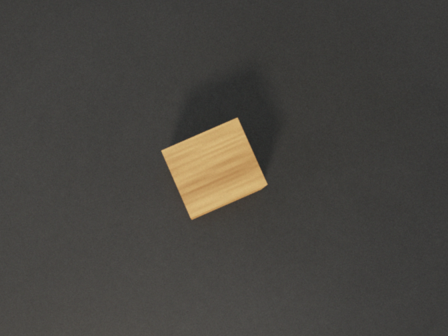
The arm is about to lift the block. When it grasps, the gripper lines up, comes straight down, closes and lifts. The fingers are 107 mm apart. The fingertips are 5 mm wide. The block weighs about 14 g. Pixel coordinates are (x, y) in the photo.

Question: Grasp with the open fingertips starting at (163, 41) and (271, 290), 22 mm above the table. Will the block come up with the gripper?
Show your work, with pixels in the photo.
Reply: Way in: clear.
The fingers overlap it by 3 mm from their tips.
Width at the pads: 27 mm
Once gripped, the pads press on it head-on.
Weight: about 14 g
Center of mass: (213, 171), 2 mm horizontally from the middle of where it's gripped
The pads can hold that.
Answer: Yes.
